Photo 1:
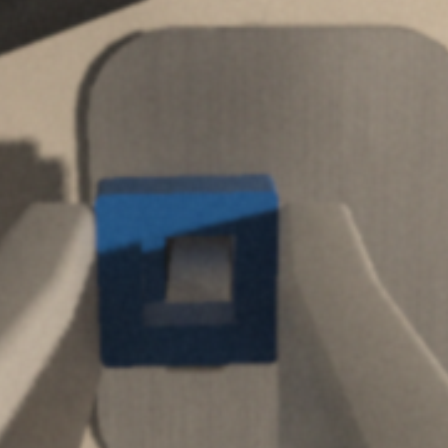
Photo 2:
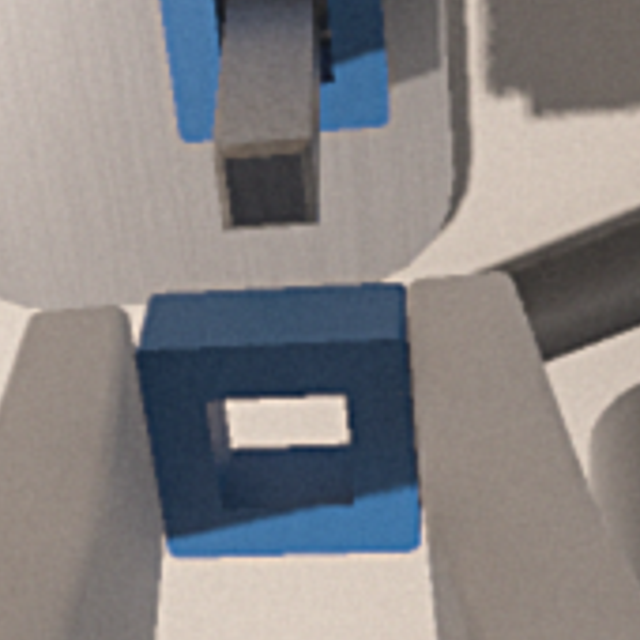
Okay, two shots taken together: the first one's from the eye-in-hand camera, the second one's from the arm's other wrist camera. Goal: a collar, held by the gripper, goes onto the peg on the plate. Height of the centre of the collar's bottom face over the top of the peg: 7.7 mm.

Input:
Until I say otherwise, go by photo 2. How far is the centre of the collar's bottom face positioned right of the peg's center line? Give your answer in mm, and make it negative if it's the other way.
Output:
2.3

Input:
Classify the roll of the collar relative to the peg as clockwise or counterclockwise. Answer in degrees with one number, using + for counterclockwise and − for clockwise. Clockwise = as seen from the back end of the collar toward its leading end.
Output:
0

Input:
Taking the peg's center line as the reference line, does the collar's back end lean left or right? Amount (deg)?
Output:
Left, 3 degrees

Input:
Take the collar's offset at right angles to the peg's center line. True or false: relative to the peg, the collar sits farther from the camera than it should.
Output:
True
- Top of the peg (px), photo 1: (196, 345)
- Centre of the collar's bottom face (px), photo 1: (187, 259)
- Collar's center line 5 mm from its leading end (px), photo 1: (188, 274)
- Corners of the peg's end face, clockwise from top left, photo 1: (171, 321), (220, 321), (221, 367), (172, 368)
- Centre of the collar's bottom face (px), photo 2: (288, 393)
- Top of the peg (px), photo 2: (265, 190)
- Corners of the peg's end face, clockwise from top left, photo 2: (223, 159), (300, 152), (307, 221), (232, 227)
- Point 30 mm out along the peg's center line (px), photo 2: (252, 435)
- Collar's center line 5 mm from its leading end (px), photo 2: (284, 434)
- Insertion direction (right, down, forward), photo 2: [0.03, -0.59, 0.81]
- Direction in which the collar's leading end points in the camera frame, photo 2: [0.08, -0.60, 0.80]
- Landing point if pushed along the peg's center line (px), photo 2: (290, 335)
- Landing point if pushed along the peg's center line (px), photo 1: (189, 238)
